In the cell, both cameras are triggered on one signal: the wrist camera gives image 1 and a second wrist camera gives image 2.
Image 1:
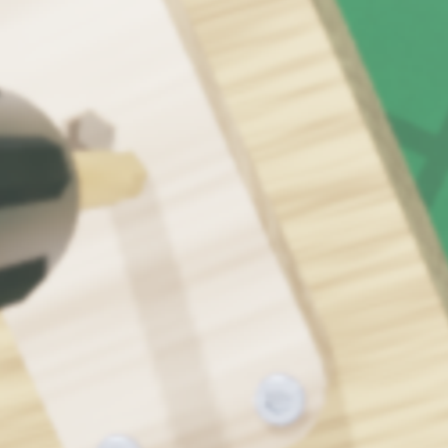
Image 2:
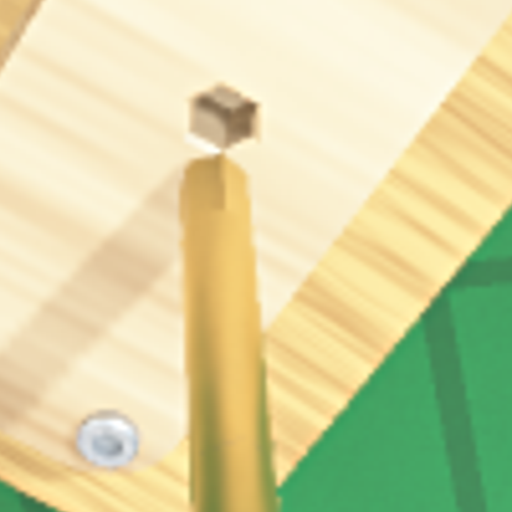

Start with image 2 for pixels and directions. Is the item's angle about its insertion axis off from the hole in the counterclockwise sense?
No.
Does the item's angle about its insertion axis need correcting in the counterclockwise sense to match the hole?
Yes.
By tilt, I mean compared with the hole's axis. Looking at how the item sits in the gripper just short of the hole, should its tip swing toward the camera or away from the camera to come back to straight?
Its tip should swing 7° toward the camera.
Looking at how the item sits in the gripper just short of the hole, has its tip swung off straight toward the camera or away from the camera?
Its tip has swung 7° away from the camera.
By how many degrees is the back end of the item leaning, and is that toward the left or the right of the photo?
8°, toward the right.
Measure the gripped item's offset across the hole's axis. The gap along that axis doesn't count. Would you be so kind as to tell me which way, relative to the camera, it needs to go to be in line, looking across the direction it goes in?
Toward the camera
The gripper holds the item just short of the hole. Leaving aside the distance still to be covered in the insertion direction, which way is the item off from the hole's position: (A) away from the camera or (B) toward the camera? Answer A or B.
A
